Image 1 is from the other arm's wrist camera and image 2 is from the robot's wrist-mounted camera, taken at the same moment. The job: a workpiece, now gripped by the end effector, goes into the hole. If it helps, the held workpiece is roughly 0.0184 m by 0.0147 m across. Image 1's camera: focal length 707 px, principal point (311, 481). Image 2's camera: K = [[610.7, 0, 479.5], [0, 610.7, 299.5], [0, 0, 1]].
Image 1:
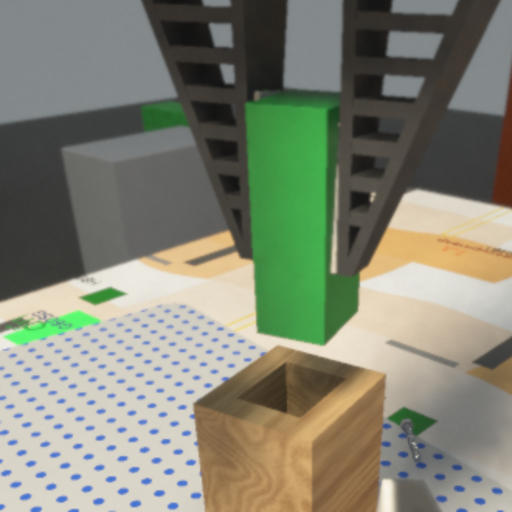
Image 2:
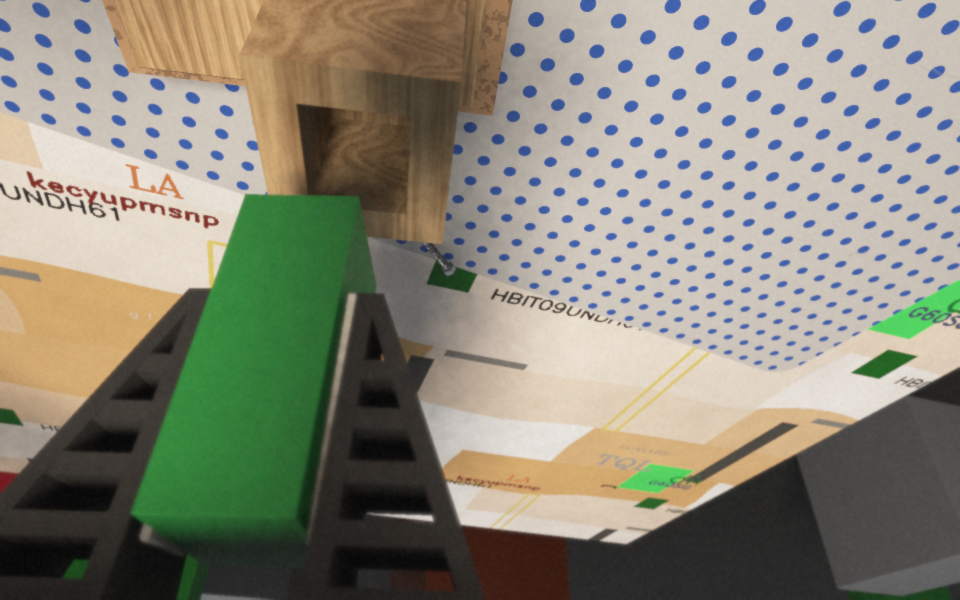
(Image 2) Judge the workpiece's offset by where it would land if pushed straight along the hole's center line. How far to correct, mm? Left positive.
-3.1 mm
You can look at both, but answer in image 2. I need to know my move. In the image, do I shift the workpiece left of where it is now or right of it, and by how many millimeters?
Right of it, 3.1 mm
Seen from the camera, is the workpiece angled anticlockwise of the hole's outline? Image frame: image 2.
Yes
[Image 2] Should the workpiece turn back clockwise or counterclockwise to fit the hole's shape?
clockwise
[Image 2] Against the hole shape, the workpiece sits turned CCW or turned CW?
CCW
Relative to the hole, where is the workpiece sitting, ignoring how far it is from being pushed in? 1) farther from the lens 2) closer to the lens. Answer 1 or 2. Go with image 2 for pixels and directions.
1
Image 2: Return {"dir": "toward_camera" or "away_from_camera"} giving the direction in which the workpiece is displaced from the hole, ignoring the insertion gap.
{"dir": "away_from_camera"}
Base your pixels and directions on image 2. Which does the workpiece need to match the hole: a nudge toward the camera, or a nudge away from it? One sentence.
It needs a nudge toward the camera.
